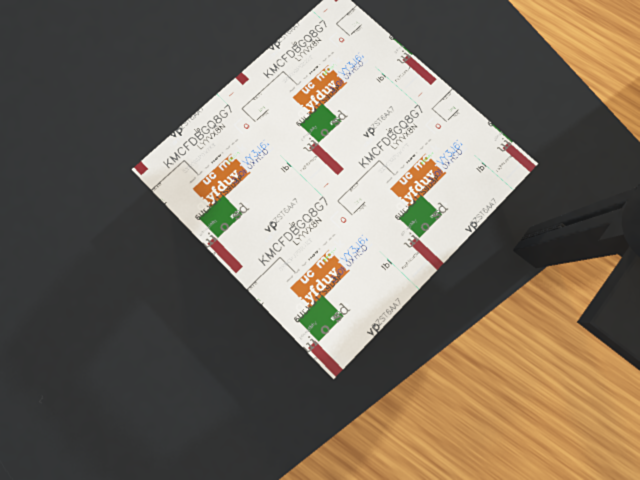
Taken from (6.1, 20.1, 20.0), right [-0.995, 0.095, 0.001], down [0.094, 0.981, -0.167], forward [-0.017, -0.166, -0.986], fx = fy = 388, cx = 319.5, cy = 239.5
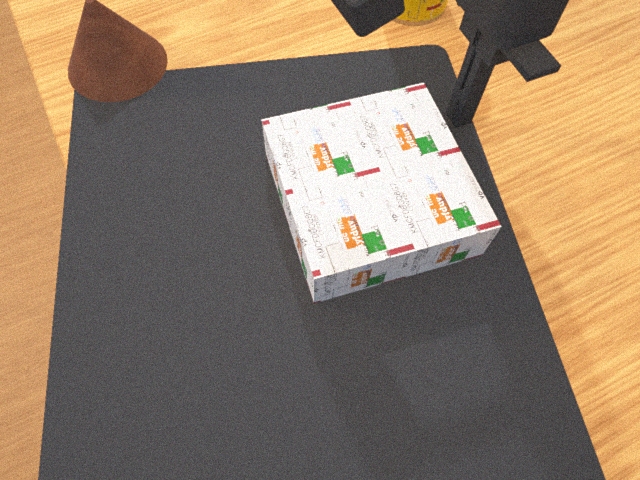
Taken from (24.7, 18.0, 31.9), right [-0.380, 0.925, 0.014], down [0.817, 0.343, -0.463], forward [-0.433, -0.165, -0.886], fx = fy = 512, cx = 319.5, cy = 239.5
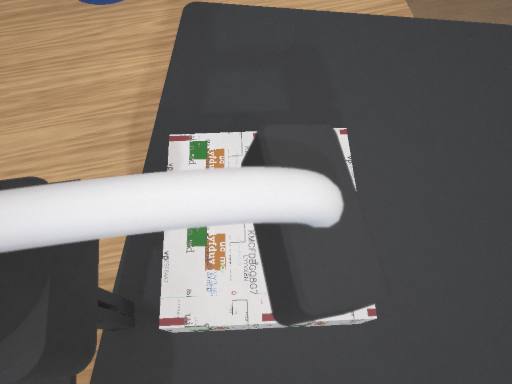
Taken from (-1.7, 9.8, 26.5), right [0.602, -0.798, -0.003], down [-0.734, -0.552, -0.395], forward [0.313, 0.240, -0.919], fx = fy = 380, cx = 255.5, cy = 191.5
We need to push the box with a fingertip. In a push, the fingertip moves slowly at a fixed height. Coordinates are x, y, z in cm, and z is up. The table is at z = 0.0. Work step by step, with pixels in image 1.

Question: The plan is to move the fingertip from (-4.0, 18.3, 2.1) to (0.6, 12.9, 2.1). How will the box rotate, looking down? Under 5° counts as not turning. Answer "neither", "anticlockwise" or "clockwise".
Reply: Center of mass: (333, 181)
Path: (530, 245) to (416, 146)
Looking along the push, its line passes 4.1 cm right of the center of mass.
Pushing on the right turns it counterclockwise.
Answer: anticlockwise
